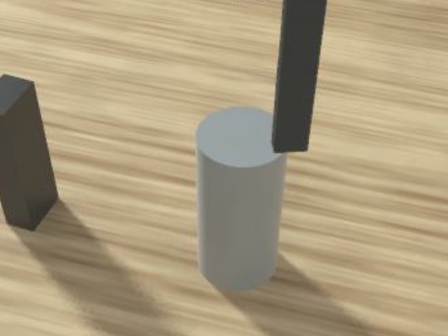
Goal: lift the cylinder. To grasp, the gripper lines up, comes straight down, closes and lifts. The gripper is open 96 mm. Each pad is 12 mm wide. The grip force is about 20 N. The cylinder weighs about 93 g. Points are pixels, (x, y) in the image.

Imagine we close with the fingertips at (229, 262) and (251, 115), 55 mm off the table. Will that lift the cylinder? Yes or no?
Yes
